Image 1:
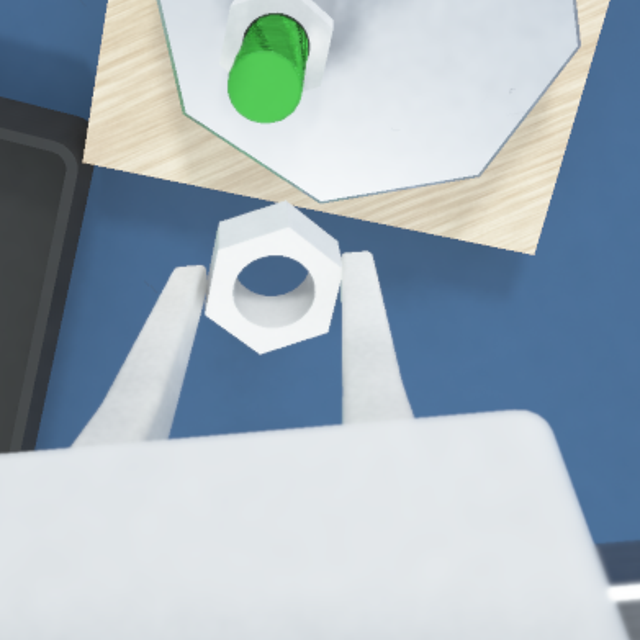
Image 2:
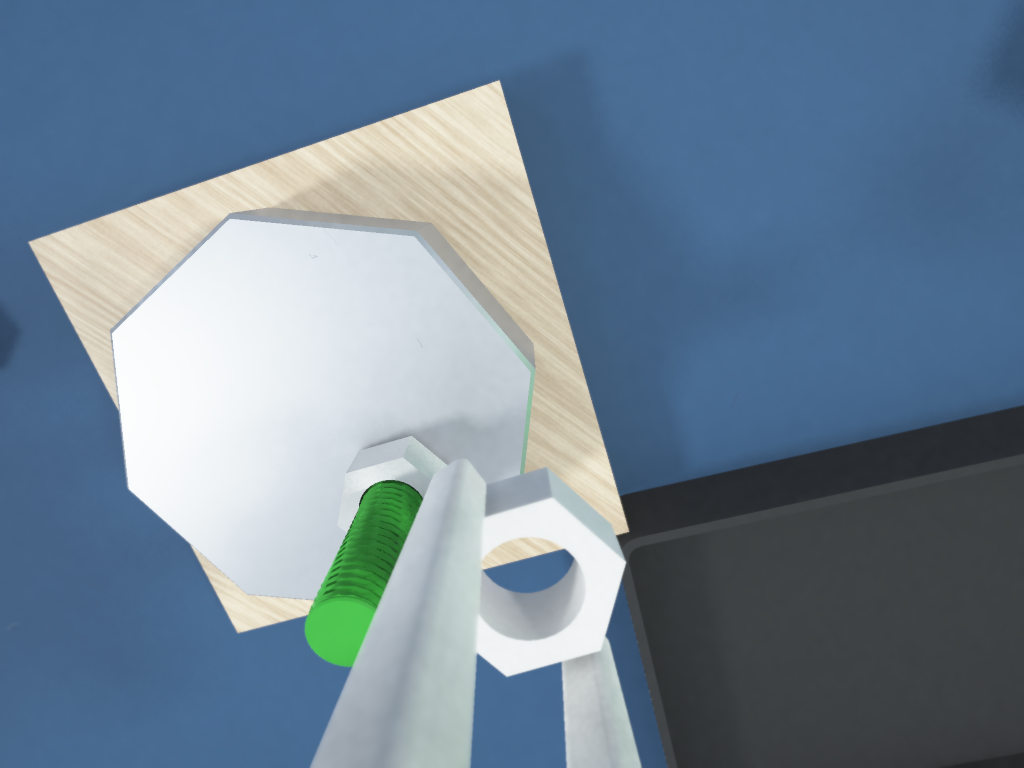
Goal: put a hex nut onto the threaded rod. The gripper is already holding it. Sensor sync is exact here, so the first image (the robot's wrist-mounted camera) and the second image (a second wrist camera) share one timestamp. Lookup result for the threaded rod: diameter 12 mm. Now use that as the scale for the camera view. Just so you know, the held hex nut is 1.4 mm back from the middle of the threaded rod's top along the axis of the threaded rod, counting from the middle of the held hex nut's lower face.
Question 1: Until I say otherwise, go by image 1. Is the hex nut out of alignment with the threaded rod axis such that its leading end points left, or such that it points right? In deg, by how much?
6° left

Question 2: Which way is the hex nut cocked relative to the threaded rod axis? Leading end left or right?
Left

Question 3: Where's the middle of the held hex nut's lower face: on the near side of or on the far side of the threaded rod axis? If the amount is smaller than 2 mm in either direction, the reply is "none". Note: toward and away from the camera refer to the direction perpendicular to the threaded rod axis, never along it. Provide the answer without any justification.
Far side

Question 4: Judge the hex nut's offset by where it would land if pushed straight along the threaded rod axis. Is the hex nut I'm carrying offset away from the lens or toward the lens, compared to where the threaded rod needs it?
It's offset away from the lens.

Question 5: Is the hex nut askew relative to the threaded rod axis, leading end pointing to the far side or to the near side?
Near side

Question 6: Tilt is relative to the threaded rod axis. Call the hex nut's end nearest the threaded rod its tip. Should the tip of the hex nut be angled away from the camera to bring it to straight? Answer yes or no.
yes

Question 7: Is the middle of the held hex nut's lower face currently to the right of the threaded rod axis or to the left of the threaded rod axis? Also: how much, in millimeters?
6.4 mm right

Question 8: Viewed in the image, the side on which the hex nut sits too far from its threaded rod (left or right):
Right
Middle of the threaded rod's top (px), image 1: (264, 88)
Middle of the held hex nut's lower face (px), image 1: (272, 261)
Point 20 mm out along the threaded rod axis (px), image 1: (254, 121)
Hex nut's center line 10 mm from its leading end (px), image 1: (274, 291)
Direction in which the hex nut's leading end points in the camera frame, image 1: [-0.12, -0.37, 0.92]
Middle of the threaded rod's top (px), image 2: (346, 634)
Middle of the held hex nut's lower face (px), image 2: (526, 547)
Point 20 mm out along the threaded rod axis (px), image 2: (297, 763)
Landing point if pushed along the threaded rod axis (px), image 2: (526, 541)
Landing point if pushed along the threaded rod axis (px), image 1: (272, 258)
